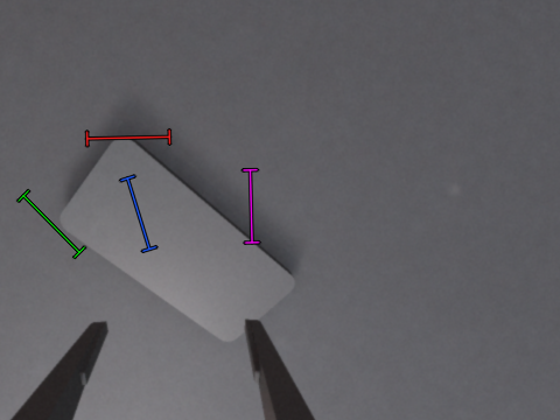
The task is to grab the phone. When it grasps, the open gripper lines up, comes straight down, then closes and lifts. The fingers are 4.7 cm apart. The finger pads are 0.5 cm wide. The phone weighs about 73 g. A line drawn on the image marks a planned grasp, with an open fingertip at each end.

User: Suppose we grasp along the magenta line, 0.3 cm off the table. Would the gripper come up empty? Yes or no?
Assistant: Yes
